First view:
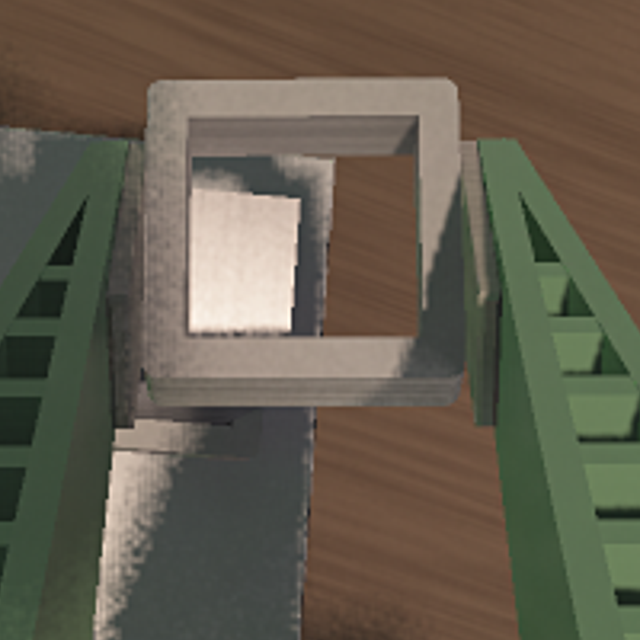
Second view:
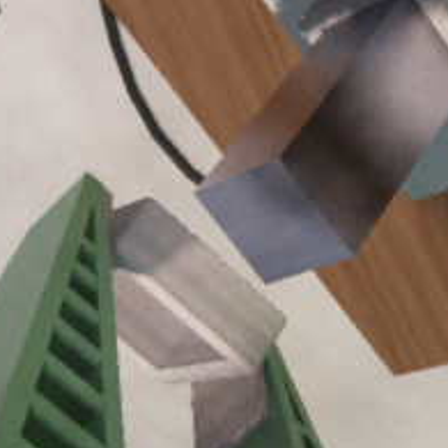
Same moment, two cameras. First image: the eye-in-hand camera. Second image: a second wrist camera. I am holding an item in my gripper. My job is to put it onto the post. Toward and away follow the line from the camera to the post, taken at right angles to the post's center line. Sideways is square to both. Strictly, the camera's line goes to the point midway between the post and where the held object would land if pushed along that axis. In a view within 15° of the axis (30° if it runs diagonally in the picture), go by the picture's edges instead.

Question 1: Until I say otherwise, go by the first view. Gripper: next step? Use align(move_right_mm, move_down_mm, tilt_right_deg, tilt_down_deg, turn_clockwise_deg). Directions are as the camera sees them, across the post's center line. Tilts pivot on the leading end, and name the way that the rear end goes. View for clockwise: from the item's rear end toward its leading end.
align(-7.5, 0.2, 8, 12, 4)
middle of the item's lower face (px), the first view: (303, 260)
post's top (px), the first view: (194, 287)
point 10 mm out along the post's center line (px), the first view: (205, 274)
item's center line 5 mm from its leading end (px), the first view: (303, 241)
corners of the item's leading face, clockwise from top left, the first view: (153, 121), (451, 118), (460, 406), (148, 408)
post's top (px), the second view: (271, 224)
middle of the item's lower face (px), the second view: (173, 271)
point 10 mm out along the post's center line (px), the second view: (240, 266)
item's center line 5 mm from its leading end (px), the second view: (155, 299)
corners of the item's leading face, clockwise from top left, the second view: (63, 226), (150, 194), (292, 320), (193, 338)
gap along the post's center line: 19.8 mm
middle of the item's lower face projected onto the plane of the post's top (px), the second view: (238, 187)
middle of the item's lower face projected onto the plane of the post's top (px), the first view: (272, 286)
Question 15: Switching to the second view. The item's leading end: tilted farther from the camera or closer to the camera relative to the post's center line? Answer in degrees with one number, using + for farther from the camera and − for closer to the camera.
-14
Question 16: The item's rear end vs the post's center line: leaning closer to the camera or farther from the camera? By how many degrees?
14° farther
